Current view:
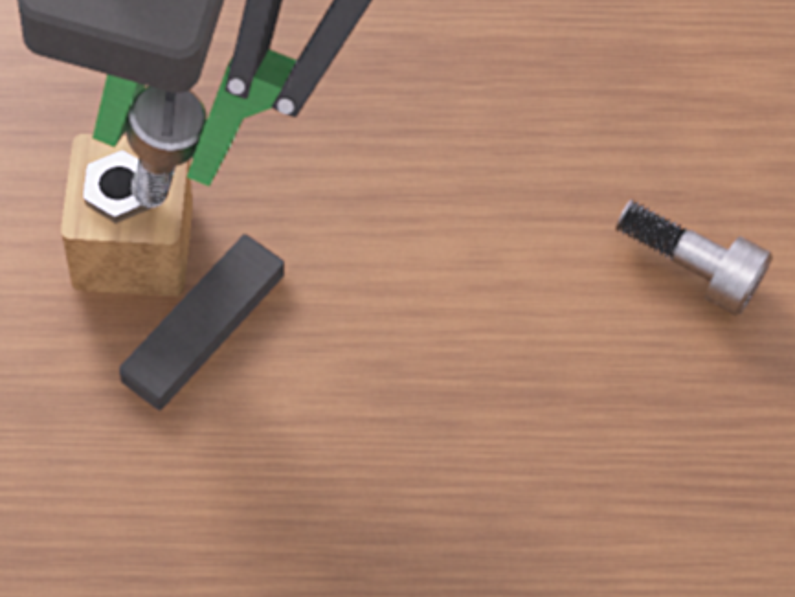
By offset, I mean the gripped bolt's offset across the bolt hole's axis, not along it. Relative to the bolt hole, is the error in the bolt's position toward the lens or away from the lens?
Toward the lens
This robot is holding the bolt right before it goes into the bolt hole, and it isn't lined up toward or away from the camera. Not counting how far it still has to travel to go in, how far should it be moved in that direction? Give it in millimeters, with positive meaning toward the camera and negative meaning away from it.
-5.1 mm
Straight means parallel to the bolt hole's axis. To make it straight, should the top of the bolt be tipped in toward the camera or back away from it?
It should be tipped 3 degrees back away from the camera.
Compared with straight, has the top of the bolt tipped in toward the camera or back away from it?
It has tipped 3 degrees in toward the camera.
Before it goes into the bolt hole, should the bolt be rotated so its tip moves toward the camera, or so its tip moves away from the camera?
It should be rotated so its tip moves toward the camera.
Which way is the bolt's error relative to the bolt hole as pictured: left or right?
Right
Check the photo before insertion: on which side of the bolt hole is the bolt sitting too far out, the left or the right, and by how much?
The right, 9.5 mm
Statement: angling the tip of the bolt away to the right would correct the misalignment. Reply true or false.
true
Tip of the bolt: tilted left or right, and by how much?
Left by 10°
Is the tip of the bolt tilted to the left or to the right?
The tip is tilted to the left.
